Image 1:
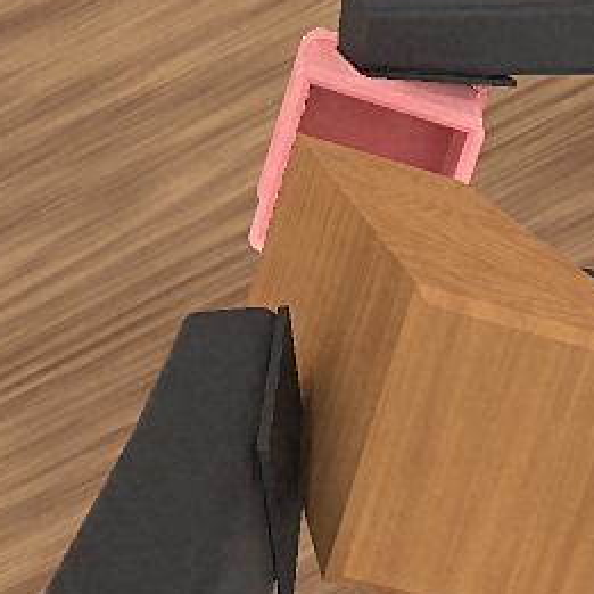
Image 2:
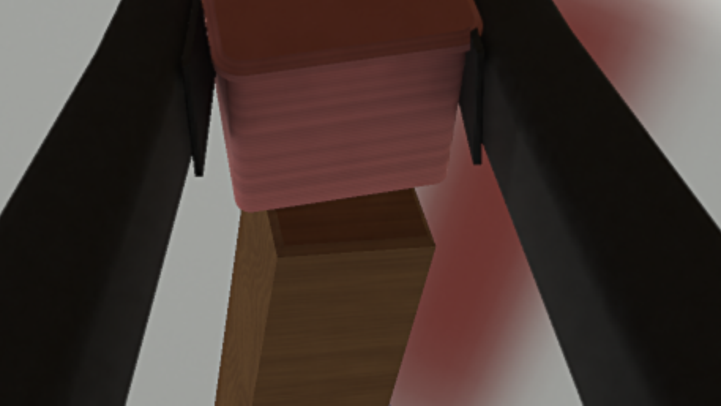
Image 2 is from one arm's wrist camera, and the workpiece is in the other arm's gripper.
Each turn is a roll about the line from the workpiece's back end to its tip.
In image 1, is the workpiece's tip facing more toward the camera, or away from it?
away
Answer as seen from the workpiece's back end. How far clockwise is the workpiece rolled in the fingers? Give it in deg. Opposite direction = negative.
22.3
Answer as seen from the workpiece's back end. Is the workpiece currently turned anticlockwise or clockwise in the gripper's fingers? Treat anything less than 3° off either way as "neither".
clockwise
